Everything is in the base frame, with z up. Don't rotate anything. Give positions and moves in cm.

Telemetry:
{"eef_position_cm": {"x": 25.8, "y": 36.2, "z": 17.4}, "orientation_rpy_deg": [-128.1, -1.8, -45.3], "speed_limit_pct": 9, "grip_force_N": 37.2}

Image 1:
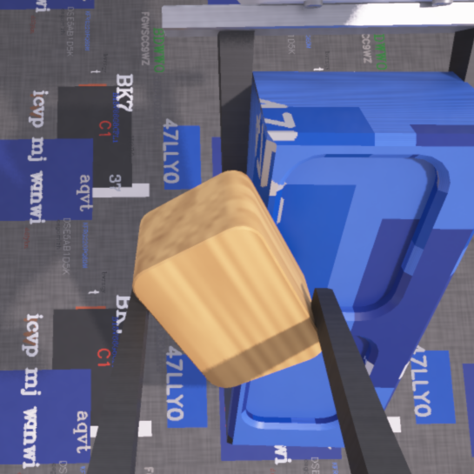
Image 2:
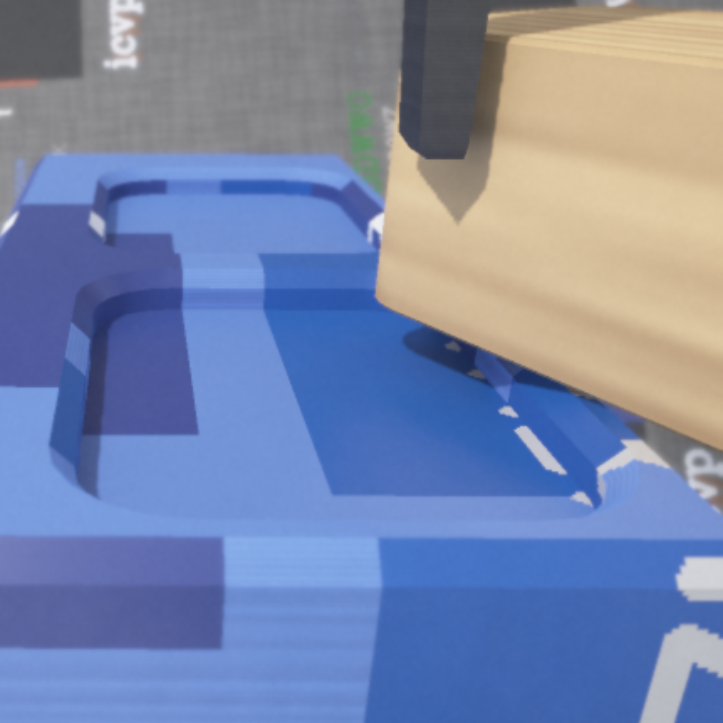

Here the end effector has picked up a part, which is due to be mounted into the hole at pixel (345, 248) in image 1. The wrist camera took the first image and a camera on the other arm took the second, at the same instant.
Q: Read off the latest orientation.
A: [-128.1, -1.8, -45.3]
